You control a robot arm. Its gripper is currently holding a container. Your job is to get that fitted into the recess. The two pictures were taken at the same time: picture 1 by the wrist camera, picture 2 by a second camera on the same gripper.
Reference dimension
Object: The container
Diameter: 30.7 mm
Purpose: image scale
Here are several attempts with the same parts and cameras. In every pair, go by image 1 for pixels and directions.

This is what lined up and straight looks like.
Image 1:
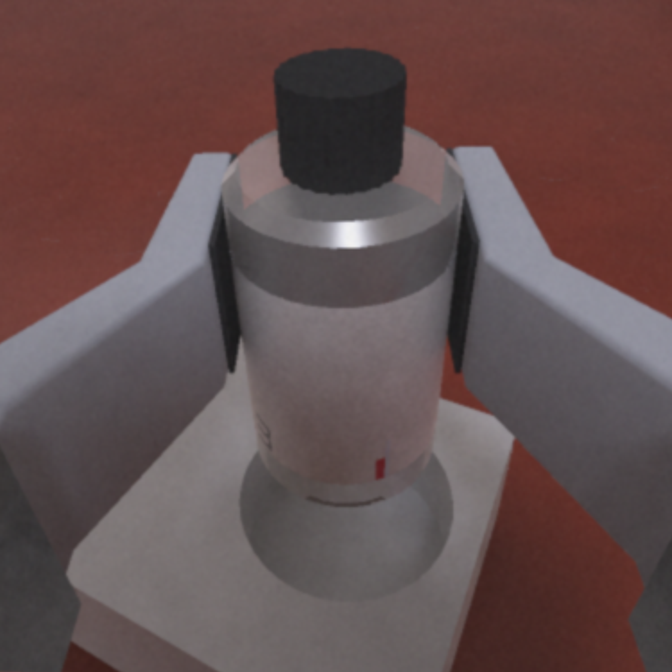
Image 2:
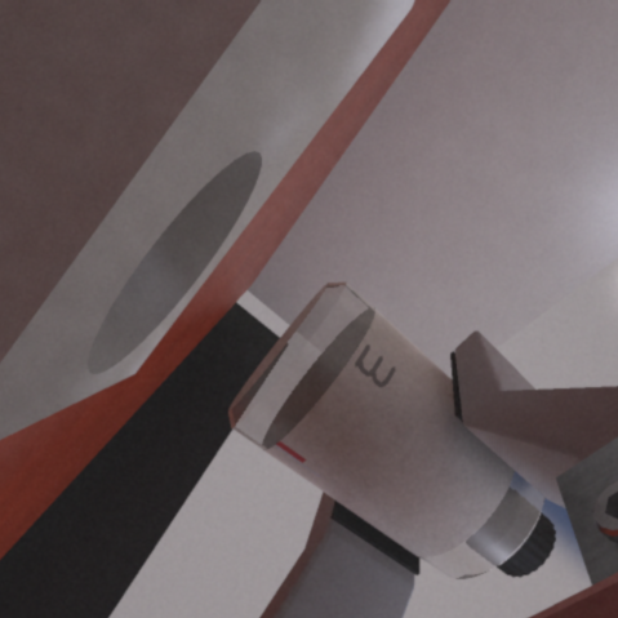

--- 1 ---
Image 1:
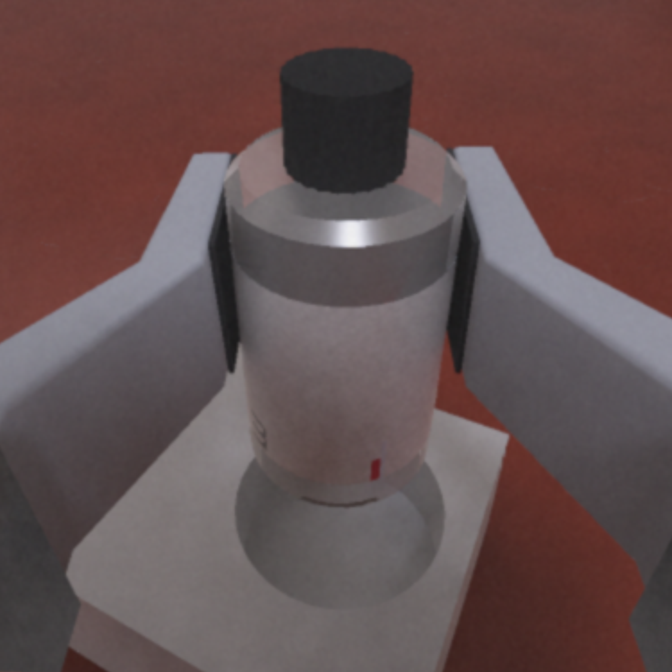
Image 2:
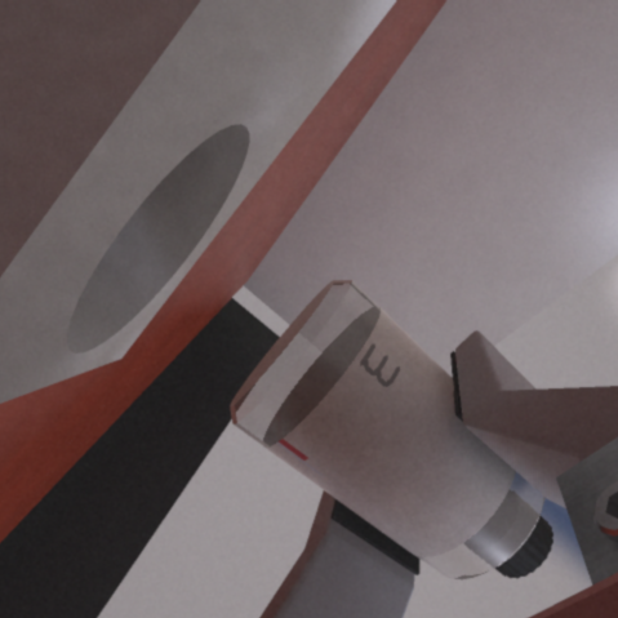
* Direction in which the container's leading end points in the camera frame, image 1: [0.03, 0.80, 0.60]

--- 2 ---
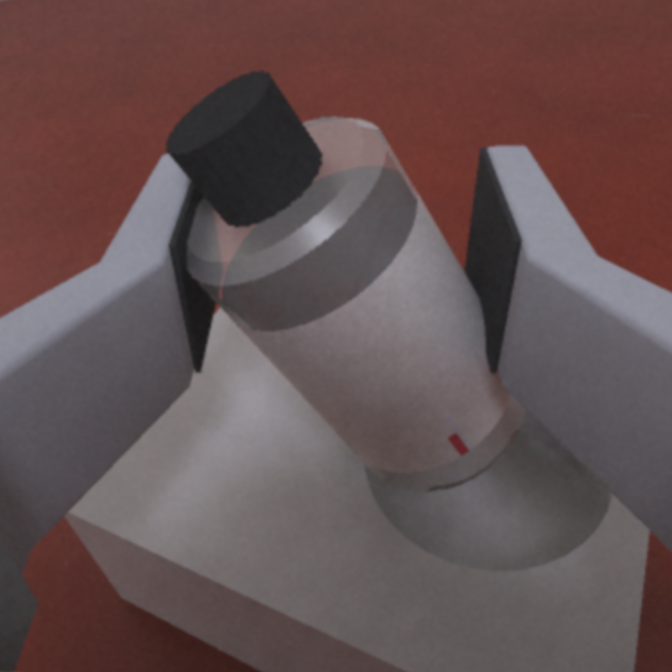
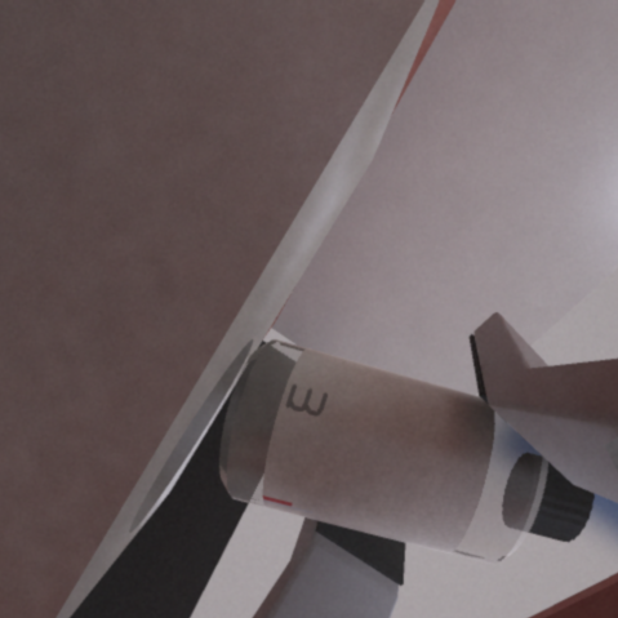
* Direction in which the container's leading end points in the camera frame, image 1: [0.52, 0.67, 0.52]

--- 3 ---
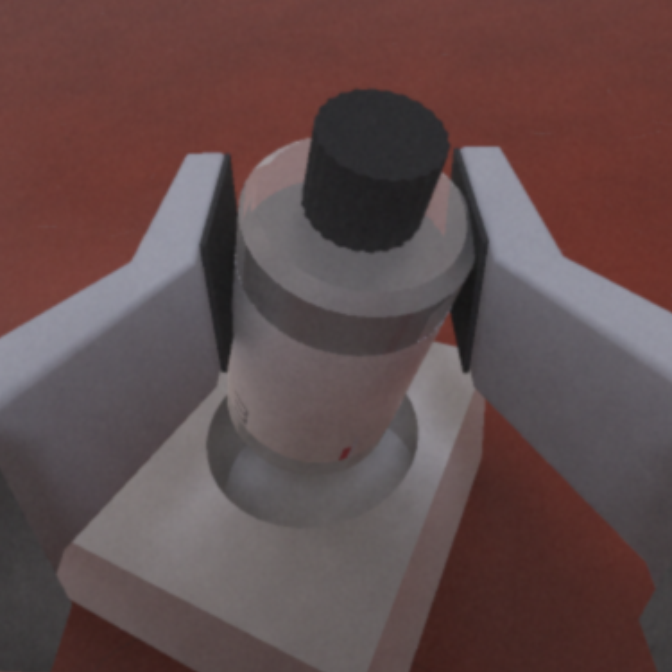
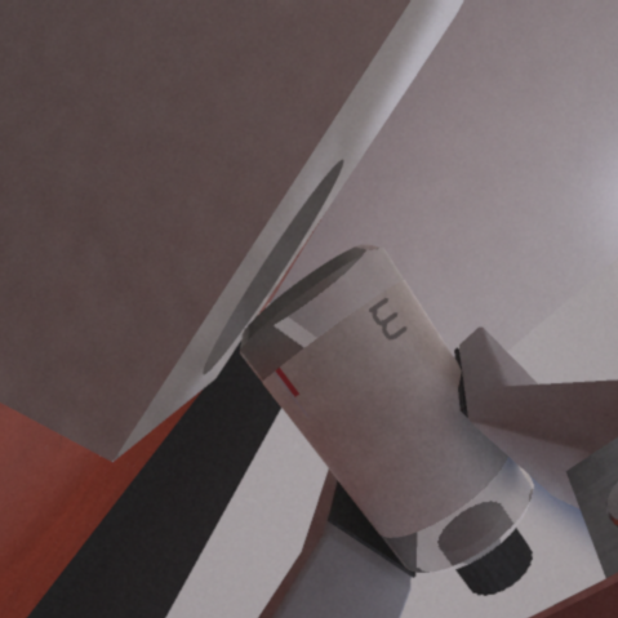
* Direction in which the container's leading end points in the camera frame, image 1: [-0.11, 0.62, 0.78]

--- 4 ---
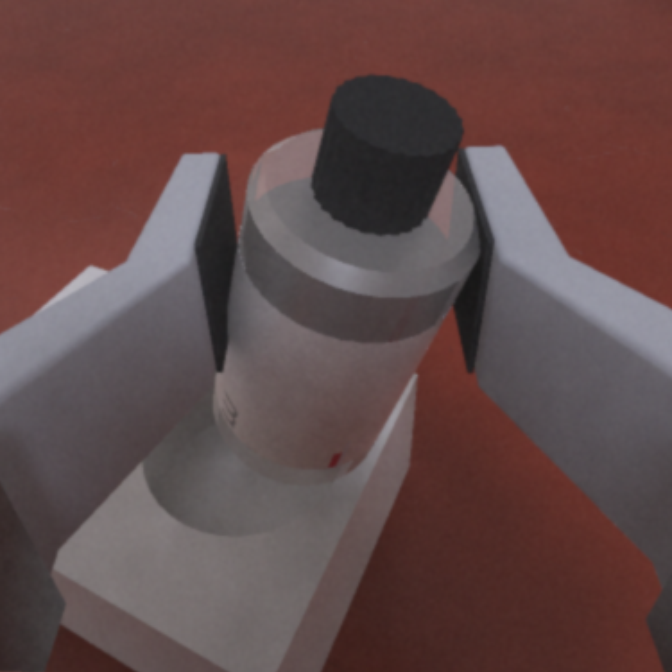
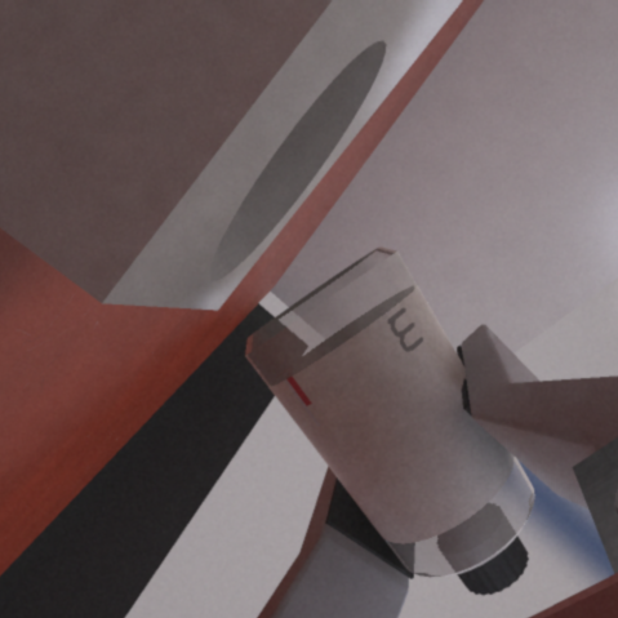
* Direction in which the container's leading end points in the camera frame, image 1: [-0.17, 0.67, 0.72]
